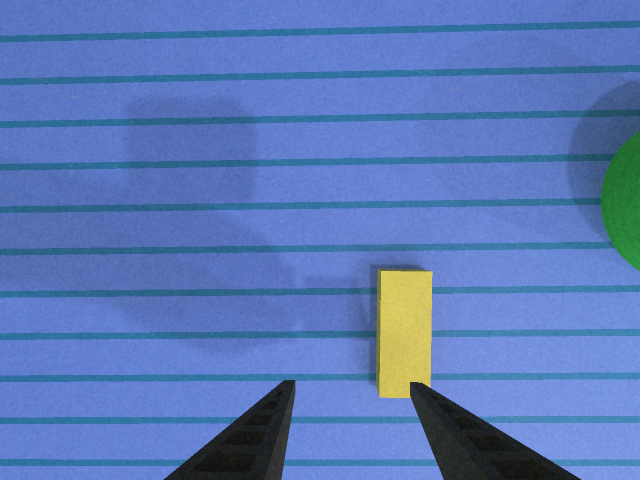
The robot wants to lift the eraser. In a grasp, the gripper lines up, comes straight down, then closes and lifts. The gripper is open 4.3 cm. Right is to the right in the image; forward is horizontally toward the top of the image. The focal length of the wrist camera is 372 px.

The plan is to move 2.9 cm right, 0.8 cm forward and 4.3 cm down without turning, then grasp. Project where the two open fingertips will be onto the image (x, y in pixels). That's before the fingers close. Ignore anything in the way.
(362, 334) and (450, 335)

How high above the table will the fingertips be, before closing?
0.6 cm

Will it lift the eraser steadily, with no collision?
Yes.

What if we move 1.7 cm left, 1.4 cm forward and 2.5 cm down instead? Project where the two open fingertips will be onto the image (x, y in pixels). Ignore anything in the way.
(261, 333) and (358, 334)

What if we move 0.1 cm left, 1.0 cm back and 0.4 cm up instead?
(292, 417) and (410, 419)

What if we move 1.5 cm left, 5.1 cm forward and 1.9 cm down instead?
(263, 248) and (363, 249)

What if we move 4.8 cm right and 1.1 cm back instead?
(422, 417) and (538, 419)

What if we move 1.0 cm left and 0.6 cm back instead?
(267, 402) and (382, 404)

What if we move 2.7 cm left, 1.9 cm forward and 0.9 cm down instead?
(230, 330) and (337, 332)

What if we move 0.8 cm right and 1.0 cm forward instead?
(315, 360) and (430, 362)

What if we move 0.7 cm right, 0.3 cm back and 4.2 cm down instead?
(317, 358) and (405, 360)
